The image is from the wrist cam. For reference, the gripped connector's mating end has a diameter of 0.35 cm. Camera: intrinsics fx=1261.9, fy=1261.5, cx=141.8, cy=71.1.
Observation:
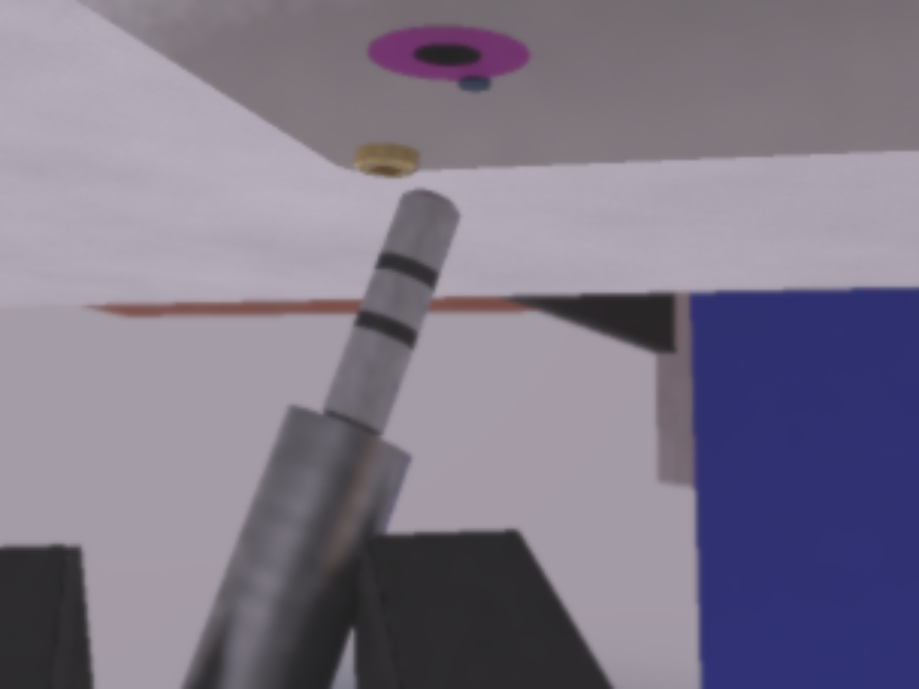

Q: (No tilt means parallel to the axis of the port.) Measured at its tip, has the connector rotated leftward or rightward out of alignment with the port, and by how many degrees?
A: Rightward, 17°

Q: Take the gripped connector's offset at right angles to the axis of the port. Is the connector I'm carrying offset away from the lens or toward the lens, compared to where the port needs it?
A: It's offset away from the lens.
